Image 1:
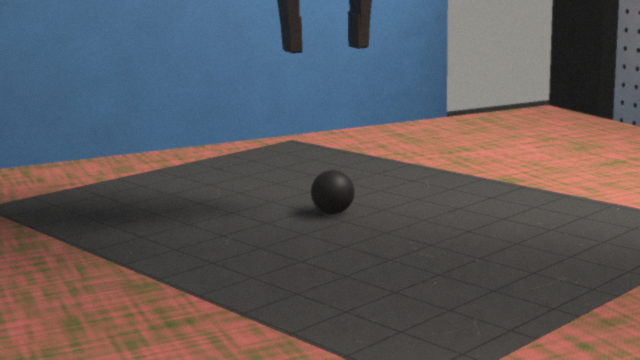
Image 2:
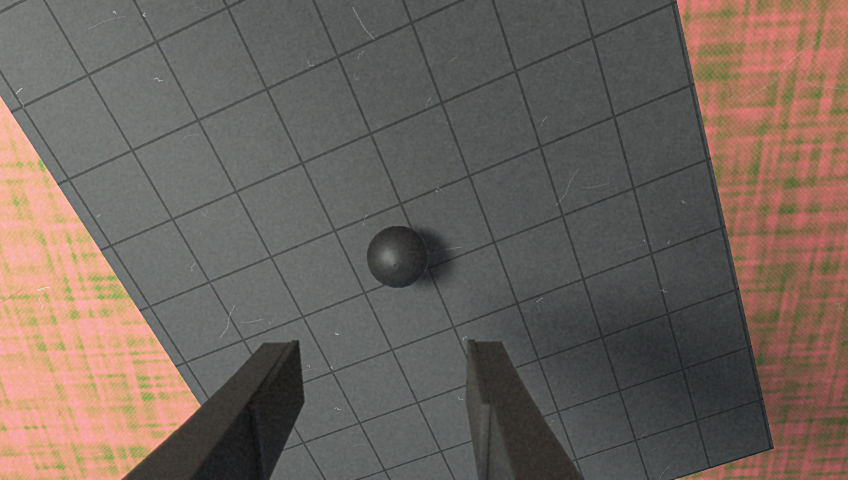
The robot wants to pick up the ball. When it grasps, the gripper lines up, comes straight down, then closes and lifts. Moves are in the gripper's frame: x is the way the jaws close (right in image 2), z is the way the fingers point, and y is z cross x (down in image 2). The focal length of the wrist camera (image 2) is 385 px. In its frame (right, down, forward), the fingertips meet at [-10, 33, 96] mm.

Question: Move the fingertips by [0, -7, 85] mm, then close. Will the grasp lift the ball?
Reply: No.
